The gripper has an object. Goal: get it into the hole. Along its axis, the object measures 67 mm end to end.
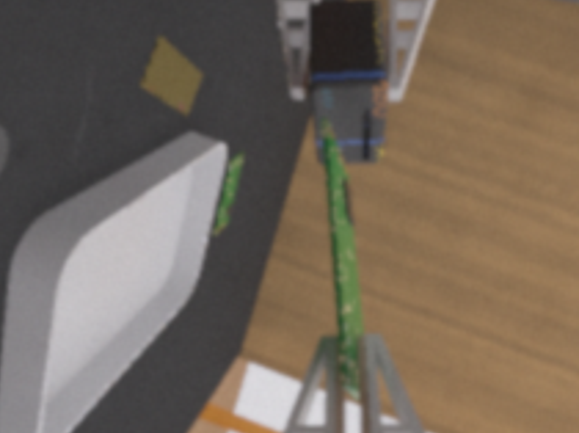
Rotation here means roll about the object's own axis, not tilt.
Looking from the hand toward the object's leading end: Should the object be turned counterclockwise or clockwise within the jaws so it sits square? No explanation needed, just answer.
clockwise
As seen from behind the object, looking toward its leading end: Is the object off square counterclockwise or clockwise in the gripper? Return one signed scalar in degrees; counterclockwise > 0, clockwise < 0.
11
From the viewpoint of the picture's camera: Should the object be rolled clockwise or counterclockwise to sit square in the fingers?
clockwise
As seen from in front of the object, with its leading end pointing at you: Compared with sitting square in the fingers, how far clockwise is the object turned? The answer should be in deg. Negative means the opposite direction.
11
